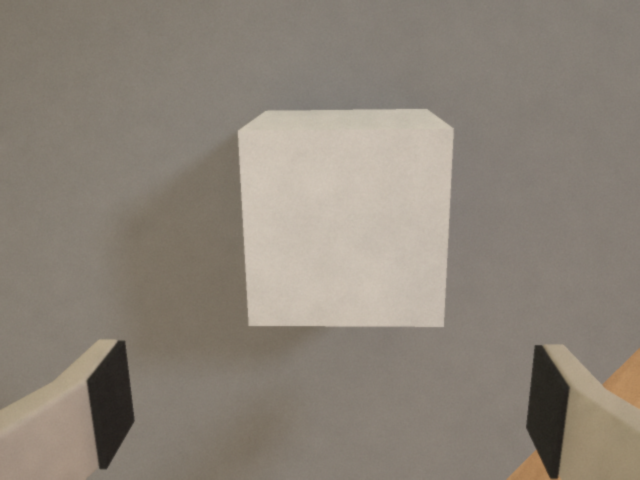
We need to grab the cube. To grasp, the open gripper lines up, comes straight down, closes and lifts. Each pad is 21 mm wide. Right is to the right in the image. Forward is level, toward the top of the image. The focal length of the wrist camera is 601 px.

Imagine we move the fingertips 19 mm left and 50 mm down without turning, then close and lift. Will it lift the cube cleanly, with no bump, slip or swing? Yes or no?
No
